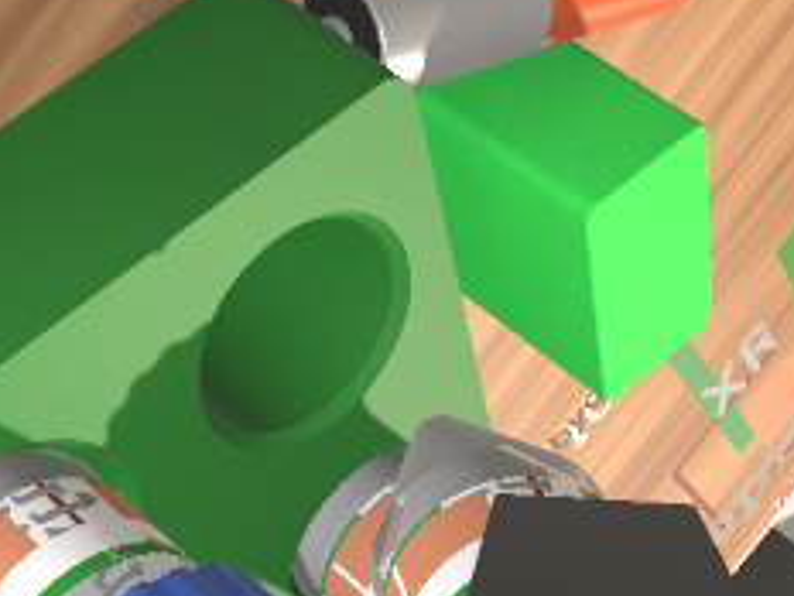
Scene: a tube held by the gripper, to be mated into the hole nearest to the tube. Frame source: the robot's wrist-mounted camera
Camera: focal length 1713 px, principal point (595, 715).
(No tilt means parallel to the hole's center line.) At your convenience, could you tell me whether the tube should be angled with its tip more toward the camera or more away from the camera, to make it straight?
Toward

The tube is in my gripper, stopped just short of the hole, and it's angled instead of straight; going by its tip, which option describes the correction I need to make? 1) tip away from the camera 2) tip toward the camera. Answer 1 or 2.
2

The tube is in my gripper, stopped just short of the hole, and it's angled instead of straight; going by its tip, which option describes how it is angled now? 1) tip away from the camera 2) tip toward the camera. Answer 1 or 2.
1

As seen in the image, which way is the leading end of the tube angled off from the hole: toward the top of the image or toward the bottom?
top
